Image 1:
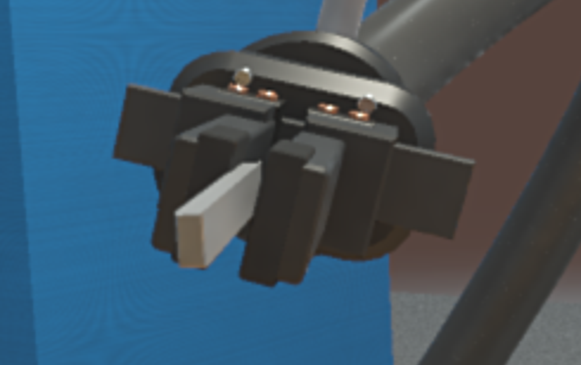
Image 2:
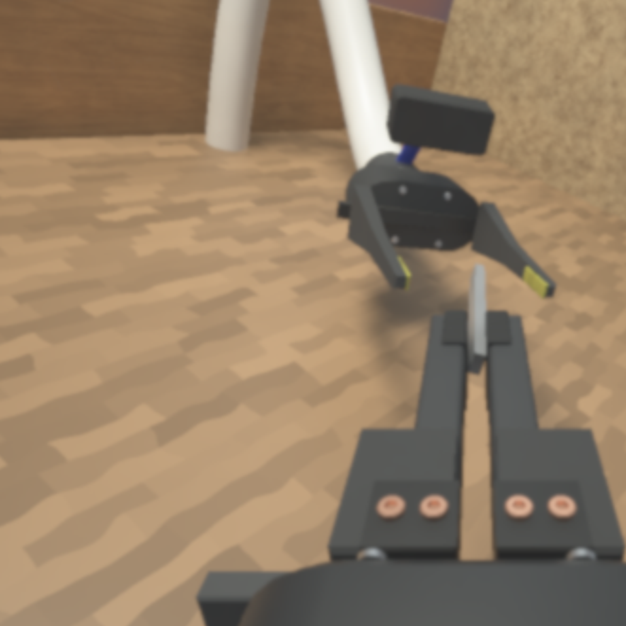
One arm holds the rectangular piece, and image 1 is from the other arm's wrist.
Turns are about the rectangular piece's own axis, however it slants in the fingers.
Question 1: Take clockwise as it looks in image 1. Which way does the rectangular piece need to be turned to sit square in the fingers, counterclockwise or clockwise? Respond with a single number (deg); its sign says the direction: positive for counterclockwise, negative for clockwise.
-17

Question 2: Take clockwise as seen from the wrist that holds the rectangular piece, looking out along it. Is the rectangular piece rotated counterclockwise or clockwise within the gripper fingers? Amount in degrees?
17° clockwise

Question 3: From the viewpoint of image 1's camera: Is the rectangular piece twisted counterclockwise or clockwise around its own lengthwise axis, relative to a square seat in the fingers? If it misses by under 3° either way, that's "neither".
Counterclockwise
